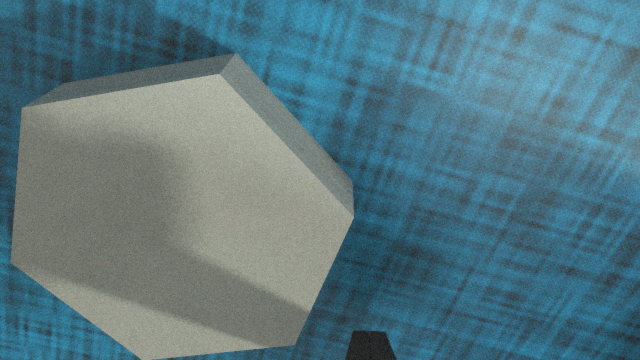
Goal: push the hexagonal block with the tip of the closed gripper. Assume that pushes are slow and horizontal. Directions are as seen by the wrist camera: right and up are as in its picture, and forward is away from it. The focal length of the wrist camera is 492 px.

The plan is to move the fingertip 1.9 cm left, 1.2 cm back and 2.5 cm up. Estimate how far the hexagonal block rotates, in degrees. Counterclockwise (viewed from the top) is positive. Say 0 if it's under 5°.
12

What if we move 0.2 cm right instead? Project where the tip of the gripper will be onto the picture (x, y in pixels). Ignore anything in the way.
(377, 340)
